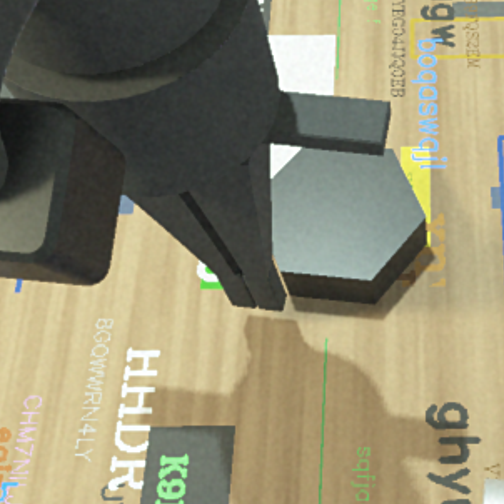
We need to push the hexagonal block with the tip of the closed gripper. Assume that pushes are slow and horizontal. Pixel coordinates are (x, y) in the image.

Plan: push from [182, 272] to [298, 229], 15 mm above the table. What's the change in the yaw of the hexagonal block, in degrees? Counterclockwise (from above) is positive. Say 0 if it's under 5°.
0
